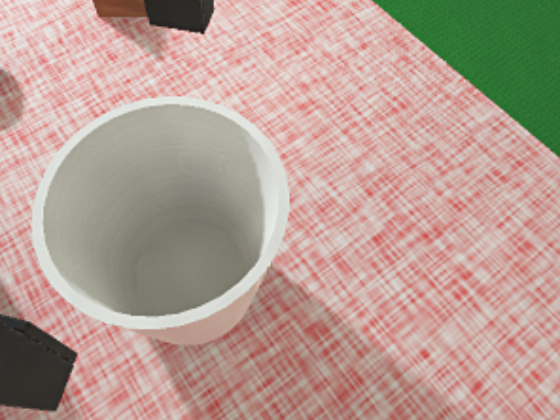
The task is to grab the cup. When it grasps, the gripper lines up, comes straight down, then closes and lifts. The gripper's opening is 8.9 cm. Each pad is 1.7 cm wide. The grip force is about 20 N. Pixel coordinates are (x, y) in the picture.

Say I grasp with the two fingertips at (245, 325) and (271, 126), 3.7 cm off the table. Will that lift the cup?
No
